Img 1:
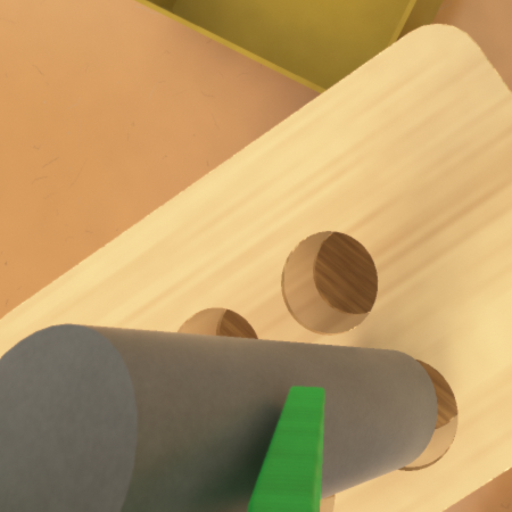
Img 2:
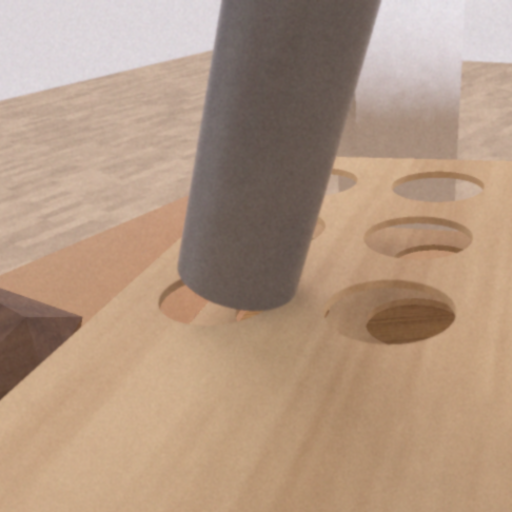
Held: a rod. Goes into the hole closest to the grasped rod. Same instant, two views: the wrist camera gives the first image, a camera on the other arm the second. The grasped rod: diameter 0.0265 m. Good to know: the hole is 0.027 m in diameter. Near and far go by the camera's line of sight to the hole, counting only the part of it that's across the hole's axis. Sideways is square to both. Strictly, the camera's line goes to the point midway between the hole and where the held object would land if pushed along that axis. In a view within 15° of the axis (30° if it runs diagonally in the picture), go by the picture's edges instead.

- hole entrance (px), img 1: (405, 413)
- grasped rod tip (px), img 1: (386, 407)
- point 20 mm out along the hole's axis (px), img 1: (387, 447)
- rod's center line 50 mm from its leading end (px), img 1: (276, 423)
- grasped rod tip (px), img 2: (238, 274)
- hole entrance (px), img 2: (219, 294)
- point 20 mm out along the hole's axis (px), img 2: (207, 208)
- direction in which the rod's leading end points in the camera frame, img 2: [-0.24, 0.79, 0.57]
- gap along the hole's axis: 4.4 mm
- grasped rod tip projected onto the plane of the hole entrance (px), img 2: (240, 292)
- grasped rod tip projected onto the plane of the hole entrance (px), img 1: (390, 401)
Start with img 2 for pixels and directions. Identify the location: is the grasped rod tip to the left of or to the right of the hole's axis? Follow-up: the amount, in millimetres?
right, 4.7 mm
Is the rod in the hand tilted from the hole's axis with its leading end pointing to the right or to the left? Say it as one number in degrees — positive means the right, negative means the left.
-17
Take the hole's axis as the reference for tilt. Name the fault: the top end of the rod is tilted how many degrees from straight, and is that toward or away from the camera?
8 degrees toward the camera
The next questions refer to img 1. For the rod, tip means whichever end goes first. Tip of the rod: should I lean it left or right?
Left.
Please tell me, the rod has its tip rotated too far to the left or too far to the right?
Too far to the right.
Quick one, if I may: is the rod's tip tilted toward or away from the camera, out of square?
Away
